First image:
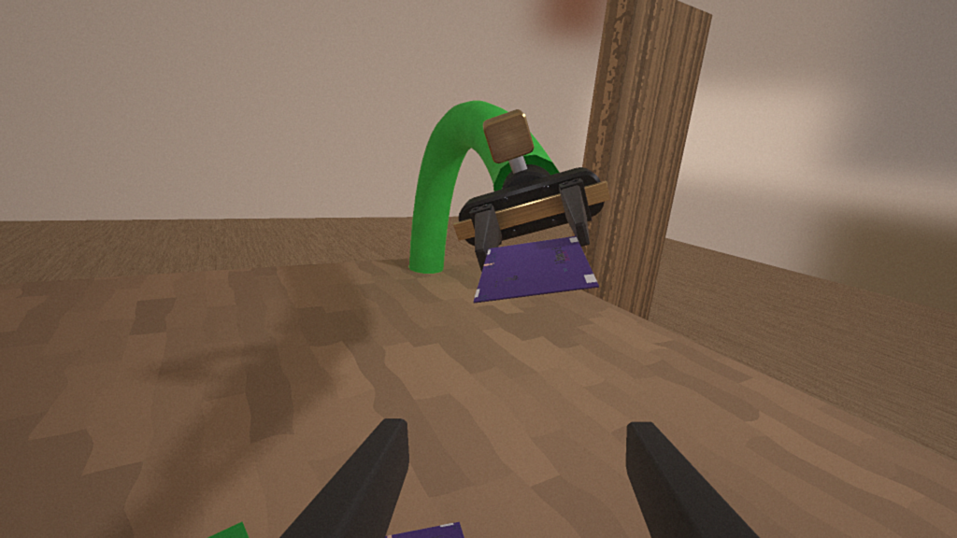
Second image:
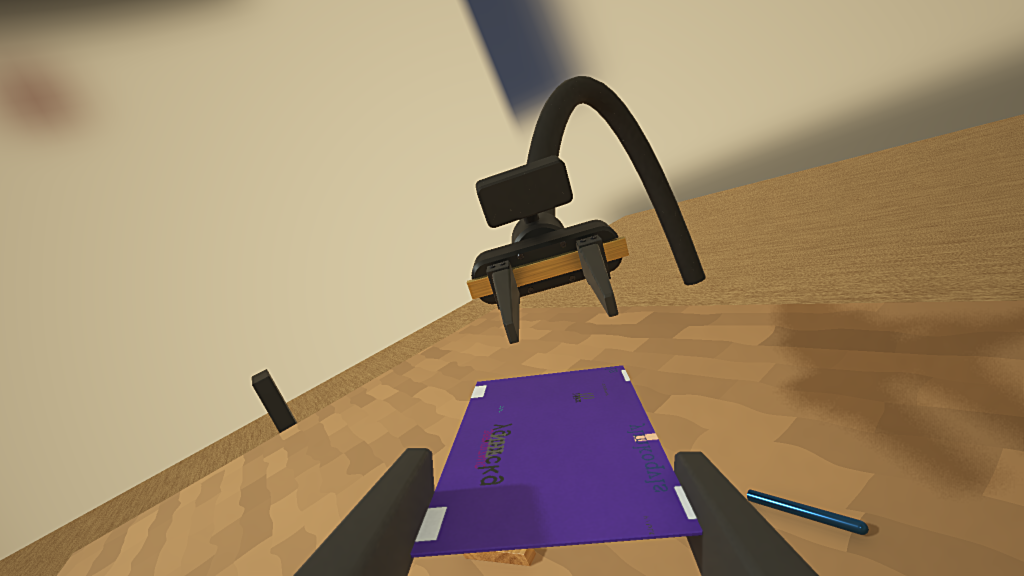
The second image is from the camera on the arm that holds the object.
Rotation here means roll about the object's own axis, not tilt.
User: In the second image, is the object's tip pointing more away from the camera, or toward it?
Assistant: Away
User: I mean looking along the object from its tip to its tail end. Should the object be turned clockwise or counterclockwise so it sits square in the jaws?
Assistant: Counterclockwise
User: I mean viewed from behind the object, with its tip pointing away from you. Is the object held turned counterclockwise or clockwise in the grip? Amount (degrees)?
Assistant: Counterclockwise, 7°
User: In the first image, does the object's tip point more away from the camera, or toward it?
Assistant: Toward
